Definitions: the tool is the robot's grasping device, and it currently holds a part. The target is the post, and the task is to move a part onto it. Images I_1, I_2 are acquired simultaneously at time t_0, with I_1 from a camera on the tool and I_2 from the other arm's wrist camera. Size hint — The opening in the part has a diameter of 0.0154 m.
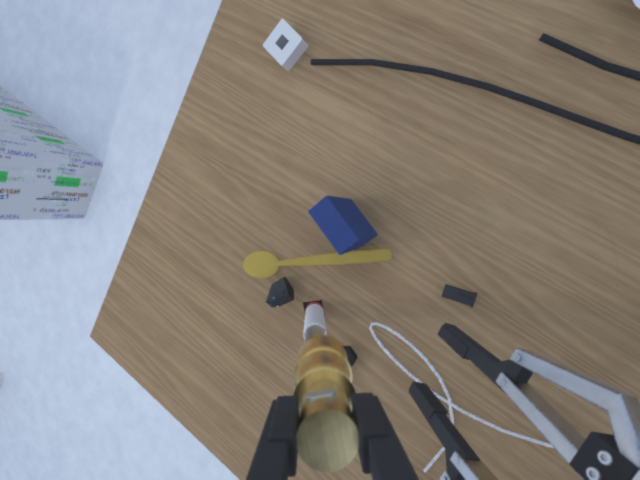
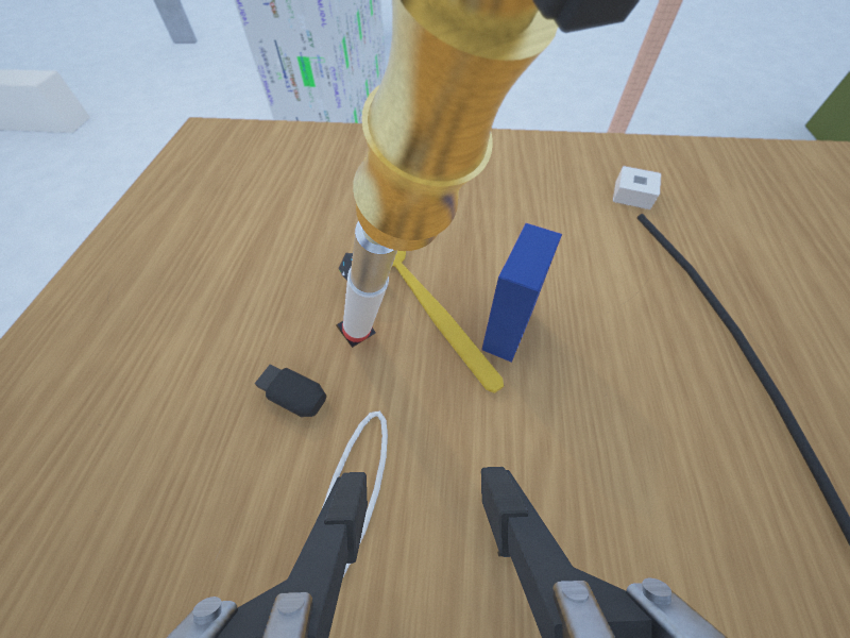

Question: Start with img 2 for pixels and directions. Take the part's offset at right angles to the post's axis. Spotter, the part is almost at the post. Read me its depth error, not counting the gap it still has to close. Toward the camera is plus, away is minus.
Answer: +1.1 mm
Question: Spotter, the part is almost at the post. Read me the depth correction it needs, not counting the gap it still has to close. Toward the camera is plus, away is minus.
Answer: -1.1 mm
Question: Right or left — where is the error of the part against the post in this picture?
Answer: Right
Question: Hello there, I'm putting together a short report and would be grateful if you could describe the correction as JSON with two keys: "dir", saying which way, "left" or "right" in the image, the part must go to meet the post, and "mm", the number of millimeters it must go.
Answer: {"dir": "left", "mm": 4.4}
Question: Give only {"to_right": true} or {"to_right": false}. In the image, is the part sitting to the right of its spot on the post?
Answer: {"to_right": true}
